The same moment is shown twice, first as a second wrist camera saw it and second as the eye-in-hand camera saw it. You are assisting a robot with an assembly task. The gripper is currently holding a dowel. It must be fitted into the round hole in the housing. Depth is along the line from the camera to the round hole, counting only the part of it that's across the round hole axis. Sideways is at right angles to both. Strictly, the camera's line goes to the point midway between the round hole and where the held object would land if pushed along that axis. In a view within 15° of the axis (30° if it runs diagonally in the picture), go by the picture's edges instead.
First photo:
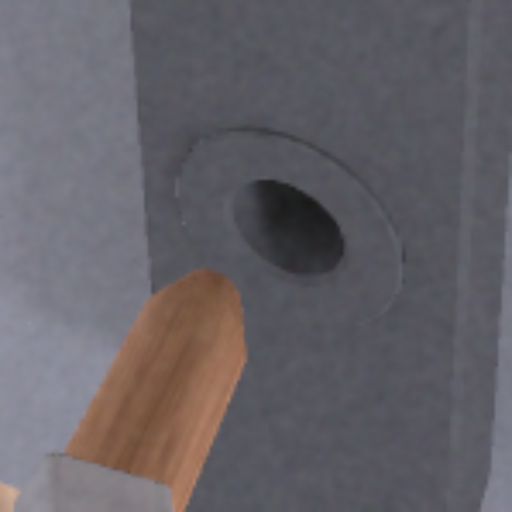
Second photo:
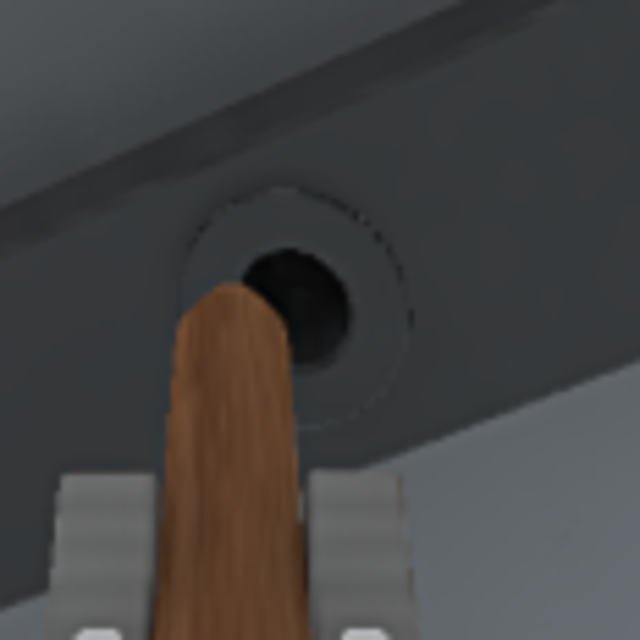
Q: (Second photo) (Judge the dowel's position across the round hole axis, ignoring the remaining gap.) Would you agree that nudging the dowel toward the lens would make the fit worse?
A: Yes
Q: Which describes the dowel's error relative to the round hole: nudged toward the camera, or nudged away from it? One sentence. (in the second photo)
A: It's nudged toward the camera.
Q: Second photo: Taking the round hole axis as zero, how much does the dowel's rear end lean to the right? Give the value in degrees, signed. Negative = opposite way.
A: 11.1
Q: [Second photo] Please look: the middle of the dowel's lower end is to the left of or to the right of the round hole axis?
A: left
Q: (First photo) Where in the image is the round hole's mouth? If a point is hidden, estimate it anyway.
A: (284, 233)
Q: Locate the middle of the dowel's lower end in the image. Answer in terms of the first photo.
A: (211, 296)
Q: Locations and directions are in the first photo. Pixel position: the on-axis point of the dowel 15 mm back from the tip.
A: (165, 392)
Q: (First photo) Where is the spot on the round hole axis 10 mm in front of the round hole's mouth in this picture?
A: (250, 300)
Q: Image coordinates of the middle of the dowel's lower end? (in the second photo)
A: (231, 314)
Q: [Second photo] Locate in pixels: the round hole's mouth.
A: (291, 310)
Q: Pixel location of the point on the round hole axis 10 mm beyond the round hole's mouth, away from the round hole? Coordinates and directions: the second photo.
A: (276, 355)
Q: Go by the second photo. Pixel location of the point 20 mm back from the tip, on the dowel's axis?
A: (231, 421)
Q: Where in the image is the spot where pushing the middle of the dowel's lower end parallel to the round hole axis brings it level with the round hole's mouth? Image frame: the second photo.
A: (247, 277)
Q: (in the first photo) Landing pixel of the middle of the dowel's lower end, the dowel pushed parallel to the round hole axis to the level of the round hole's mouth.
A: (242, 239)
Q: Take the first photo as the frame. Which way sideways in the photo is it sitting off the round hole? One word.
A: left
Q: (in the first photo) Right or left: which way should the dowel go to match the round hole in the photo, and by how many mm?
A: Right, 3.7 mm
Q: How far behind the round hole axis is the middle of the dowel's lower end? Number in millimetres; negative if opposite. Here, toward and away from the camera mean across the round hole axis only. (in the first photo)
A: 4.7
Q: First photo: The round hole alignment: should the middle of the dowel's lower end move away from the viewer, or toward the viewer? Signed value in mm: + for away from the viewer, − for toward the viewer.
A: -4.7
